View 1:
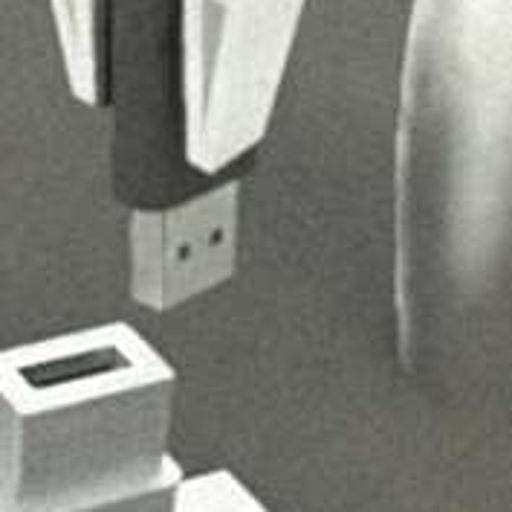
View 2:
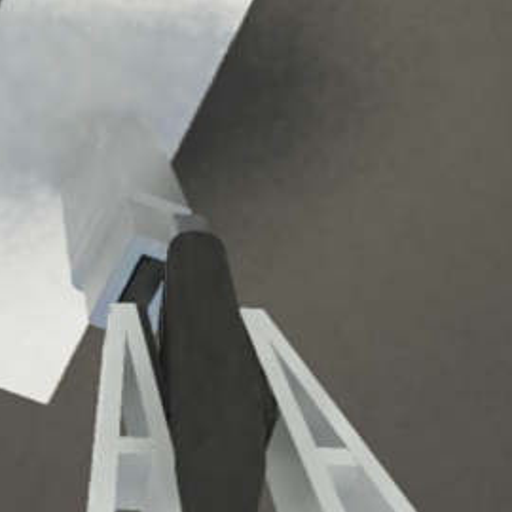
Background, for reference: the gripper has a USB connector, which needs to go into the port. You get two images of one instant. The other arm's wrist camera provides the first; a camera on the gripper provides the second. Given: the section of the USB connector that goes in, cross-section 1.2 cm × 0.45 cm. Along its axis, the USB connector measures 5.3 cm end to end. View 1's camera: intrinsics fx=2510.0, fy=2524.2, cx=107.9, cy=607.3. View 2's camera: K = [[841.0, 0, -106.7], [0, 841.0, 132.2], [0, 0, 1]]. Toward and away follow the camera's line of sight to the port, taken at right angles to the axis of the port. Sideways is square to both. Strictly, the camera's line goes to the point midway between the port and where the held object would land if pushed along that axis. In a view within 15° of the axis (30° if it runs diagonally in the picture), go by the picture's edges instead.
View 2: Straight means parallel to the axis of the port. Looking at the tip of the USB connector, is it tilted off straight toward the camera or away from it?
Away

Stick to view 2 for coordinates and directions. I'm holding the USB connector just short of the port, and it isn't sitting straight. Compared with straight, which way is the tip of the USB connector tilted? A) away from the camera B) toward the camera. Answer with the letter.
A

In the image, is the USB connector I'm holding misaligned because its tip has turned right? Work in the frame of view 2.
Yes

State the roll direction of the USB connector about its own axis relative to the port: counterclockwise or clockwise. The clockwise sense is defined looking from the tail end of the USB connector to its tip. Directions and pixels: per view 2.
Counterclockwise

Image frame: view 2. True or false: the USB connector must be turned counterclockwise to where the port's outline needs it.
False

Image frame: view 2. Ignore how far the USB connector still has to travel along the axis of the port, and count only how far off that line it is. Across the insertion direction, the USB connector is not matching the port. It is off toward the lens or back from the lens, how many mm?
Toward the lens, 10 mm.

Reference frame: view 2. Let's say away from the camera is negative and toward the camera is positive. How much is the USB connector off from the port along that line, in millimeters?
+10 mm
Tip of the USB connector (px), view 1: (182, 287)
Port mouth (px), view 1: (74, 367)
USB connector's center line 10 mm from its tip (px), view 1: (184, 200)
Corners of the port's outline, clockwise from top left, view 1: (10, 368), (114, 342), (138, 367), (34, 393)
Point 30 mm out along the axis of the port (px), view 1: (95, 114)
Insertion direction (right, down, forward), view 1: [-0.08, 0.78, 0.62]
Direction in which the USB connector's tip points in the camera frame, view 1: [0.00, 0.84, 0.55]
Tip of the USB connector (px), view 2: (184, 249)
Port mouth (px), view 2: (140, 289)
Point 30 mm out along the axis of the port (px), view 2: (172, 411)
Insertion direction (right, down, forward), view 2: [0.13, -0.37, 0.92]
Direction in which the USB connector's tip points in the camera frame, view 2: [0.25, -0.34, 0.91]
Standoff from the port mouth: 7 mm
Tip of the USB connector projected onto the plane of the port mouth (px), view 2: (175, 227)
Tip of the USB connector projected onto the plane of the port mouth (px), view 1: (176, 344)
